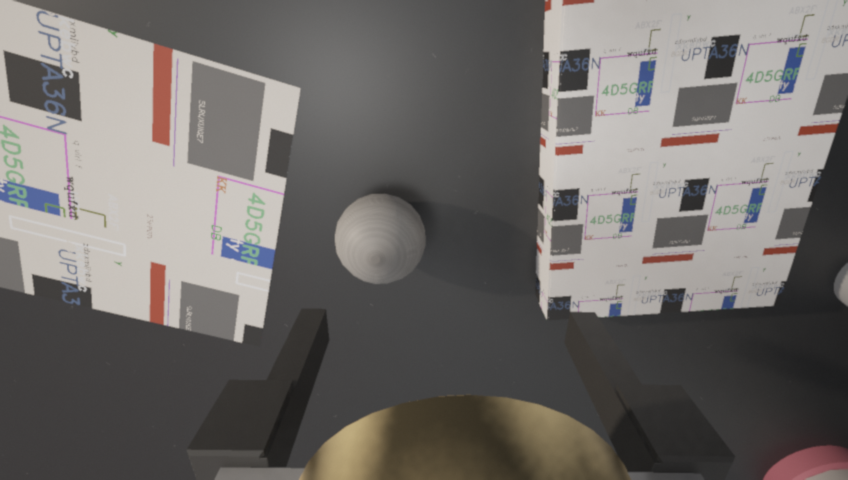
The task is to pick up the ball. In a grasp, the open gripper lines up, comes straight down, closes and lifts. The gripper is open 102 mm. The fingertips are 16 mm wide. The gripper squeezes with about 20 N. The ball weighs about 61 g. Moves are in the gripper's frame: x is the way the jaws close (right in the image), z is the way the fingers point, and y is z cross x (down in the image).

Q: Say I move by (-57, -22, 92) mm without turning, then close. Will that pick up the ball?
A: No

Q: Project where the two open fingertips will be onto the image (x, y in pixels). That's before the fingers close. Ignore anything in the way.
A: (265, 202) and (432, 203)

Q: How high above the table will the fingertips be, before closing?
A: 34 mm
